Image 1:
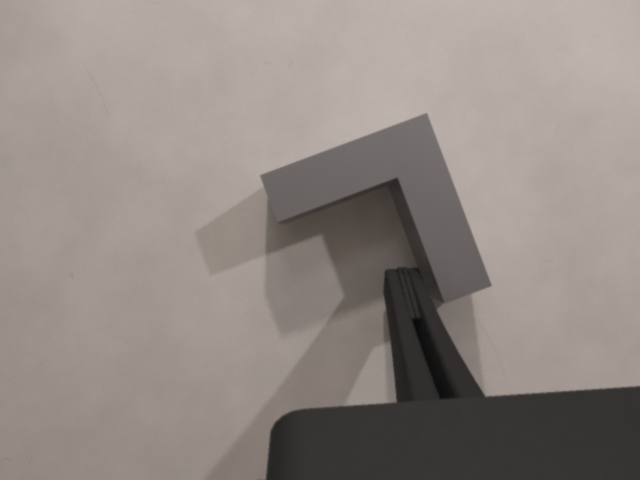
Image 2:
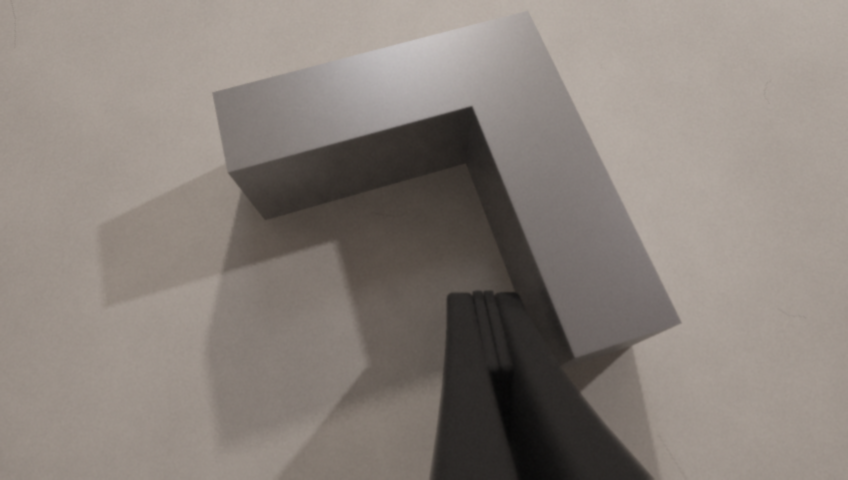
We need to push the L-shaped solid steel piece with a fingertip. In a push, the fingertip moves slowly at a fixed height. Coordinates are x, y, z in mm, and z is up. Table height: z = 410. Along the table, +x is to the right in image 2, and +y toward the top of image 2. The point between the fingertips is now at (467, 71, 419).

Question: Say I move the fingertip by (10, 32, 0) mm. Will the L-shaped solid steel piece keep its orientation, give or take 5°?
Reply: No
